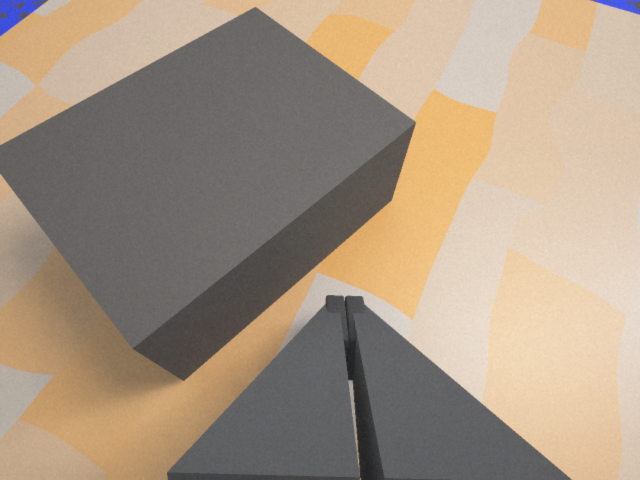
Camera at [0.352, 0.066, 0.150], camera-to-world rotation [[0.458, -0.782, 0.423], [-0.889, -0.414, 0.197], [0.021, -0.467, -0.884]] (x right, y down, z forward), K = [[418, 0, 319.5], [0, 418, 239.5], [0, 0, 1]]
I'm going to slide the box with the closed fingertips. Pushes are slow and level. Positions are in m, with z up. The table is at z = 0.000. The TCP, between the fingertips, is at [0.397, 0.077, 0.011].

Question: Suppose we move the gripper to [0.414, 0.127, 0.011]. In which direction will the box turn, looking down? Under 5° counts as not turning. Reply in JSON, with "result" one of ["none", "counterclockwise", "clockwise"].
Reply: {"result": "none"}

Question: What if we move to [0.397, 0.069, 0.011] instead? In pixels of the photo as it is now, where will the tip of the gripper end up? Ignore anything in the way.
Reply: [364, 324]

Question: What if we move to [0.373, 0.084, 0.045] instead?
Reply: [285, 343]
